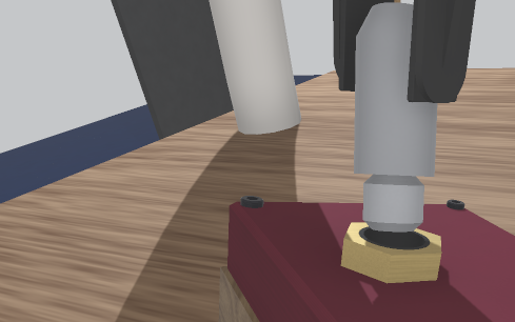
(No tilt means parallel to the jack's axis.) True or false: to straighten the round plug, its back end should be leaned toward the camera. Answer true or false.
true
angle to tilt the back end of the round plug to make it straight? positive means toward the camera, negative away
+12°
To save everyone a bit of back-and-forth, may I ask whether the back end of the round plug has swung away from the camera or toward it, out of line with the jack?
Away
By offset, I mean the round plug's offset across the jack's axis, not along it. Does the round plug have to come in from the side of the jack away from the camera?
Yes
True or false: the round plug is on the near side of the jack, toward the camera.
False
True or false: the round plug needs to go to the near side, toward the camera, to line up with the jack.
True
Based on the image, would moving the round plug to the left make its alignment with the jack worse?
Yes
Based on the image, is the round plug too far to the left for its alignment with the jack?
Yes
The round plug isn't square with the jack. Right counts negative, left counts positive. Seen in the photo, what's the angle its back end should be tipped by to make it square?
-6°
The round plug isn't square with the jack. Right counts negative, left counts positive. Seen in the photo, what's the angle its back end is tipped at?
6°
